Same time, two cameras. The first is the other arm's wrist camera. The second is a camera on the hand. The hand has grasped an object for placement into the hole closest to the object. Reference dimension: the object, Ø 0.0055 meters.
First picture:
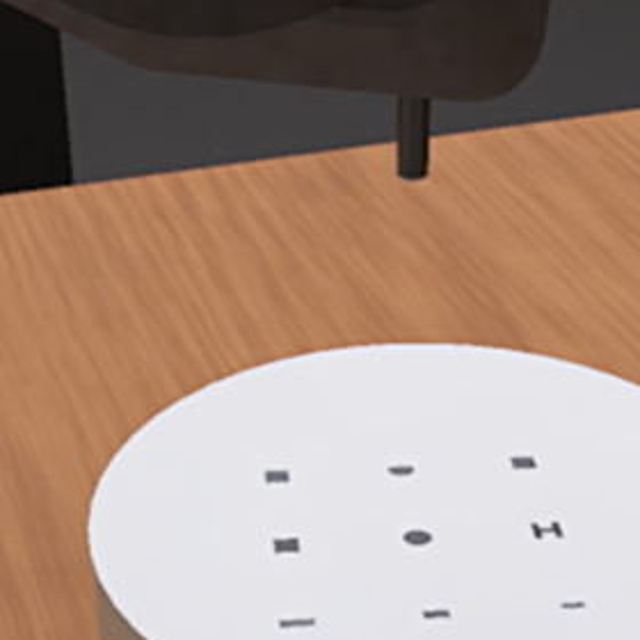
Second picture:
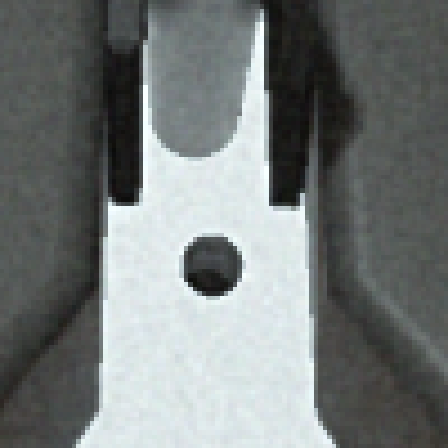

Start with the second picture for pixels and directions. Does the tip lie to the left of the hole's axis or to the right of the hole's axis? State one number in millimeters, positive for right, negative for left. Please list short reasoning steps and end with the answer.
Tip at [194, 115], hole at [212, 265]
Gap along the axis ≈ 73.1 mm
Pushed straight in, it lands at [182, 261]
Its miss has a component of 29.4 px left
Scale that way ≈ 10.75 px/mm
Offset = 29.4 / 10.75 = 2.7 mm
Answer: -2.7

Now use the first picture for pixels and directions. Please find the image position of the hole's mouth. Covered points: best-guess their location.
[417, 537]

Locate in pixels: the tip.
[412, 176]

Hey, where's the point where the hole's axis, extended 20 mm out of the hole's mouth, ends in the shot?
[420, 448]

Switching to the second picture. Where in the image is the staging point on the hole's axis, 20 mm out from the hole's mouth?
[217, 237]

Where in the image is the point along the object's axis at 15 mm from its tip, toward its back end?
[198, 63]

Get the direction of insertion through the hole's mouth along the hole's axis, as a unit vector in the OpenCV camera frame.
[0.03, 0.30, 0.95]

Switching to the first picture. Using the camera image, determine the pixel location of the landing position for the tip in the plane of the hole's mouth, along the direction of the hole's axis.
[404, 534]

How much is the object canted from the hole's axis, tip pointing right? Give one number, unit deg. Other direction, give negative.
0
